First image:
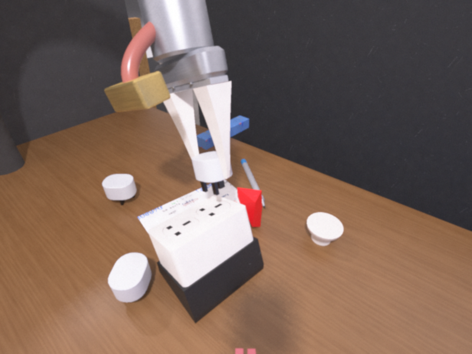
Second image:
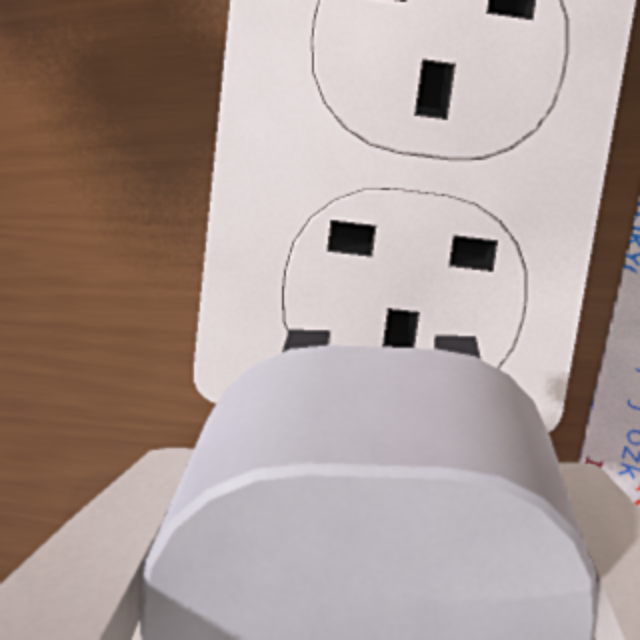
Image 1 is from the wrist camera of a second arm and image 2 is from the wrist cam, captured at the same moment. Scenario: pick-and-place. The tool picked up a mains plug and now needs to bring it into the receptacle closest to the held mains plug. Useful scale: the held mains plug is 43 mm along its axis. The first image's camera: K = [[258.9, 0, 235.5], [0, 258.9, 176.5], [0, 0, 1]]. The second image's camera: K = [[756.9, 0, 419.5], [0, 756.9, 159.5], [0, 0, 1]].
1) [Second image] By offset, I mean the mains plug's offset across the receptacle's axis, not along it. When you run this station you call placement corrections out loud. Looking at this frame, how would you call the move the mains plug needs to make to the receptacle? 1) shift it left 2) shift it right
2
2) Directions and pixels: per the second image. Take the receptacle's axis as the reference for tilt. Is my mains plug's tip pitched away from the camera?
No.
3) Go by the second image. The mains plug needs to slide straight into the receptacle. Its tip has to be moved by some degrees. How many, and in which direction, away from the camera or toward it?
4 degrees, away from the camera.
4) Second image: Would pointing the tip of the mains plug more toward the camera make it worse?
Yes
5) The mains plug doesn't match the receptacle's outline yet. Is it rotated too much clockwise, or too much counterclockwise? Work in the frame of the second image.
It's rotated too much counterclockwise.
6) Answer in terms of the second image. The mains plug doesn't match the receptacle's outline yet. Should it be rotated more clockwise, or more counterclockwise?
It should be rotated more clockwise.
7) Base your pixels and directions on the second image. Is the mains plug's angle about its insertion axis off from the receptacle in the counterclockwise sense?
Yes.
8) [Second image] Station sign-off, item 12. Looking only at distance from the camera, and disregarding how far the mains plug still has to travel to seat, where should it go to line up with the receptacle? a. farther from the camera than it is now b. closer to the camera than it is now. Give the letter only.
b
